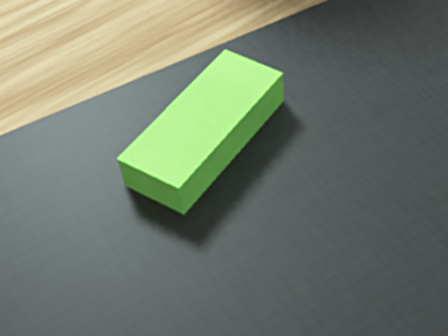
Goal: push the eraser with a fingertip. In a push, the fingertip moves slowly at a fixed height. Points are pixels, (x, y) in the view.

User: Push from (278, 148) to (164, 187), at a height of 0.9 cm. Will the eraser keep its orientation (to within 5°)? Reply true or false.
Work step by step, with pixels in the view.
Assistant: In the view, it goes mostly left.
The center of mass is at (205, 127). Projected to the push's height, it's at (204, 123).
The push's line passes below the center of mass.
Pushing left, below the center of mass, turns it clockwise.
Answer: false
